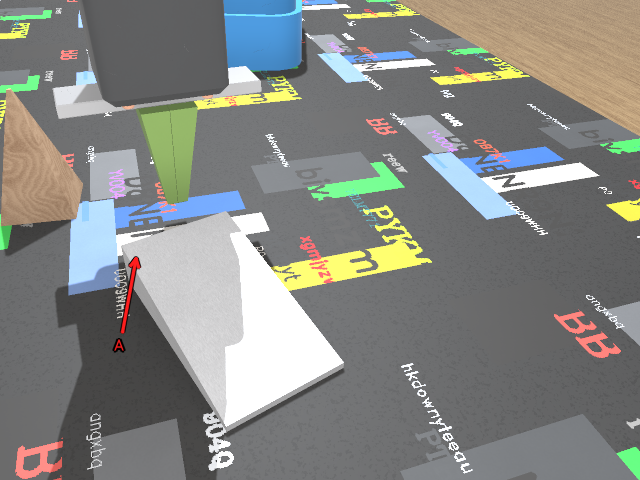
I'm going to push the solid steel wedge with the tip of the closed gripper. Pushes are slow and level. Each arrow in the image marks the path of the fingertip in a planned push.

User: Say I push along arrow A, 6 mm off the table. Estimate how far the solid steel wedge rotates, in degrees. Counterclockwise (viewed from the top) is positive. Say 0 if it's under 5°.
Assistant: -14
